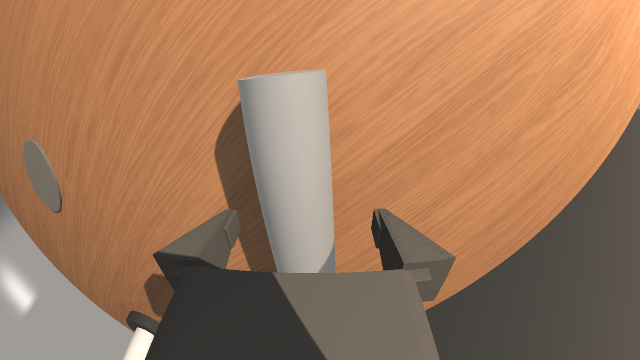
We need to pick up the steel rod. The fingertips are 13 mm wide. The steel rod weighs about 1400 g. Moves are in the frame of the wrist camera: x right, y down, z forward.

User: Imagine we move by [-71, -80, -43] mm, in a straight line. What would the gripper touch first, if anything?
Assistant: The steel rod

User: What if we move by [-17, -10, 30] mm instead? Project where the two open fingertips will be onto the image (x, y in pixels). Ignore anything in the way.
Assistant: [229, 196] and [336, 196]

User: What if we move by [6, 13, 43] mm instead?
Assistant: [266, 227] and [366, 226]

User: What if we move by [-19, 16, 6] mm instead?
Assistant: [213, 242] and [335, 245]

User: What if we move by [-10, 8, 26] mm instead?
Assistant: [237, 224] and [347, 224]

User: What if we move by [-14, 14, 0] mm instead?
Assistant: [218, 241] and [346, 244]
